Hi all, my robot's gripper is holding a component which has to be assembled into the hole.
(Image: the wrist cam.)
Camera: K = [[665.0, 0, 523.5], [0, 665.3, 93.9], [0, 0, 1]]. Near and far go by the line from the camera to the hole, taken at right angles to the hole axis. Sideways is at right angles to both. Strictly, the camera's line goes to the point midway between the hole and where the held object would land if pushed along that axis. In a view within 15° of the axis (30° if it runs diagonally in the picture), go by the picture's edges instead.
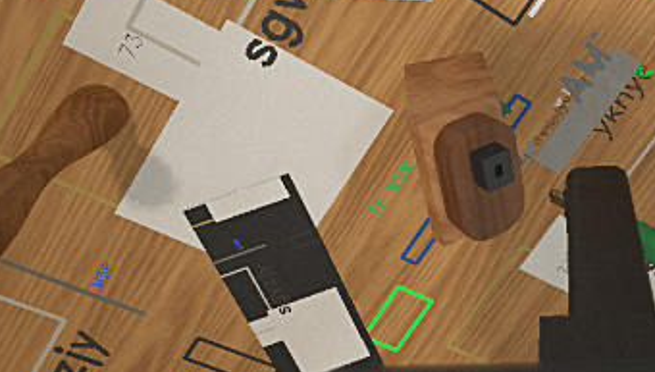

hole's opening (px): (499, 171)
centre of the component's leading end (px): (552, 195)
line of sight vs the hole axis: 39.3 degrees
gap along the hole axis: 2.39 cm
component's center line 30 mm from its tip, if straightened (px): (630, 240)
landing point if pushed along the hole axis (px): (503, 166)

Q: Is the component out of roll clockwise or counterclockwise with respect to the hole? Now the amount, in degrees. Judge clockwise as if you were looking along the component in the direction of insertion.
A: Unclear from this view: probably between 13.0 degrees clockwise and 36.0 degrees counterclockwise. A closer look or another angle would help.

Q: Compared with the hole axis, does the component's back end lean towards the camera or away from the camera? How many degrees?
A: towards, 2.5 degrees

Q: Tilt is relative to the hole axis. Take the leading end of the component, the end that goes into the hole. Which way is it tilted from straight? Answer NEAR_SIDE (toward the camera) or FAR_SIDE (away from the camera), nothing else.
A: FAR_SIDE

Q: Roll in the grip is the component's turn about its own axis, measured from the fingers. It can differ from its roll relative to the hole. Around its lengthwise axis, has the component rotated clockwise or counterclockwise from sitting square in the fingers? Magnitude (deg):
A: Unclear from this view: probably between 11.0 degrees clockwise and 38.0 degrees counterclockwise. I'd look again from closer, or from another side.

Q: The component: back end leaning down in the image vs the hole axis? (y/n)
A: no
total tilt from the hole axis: 3.6 degrees
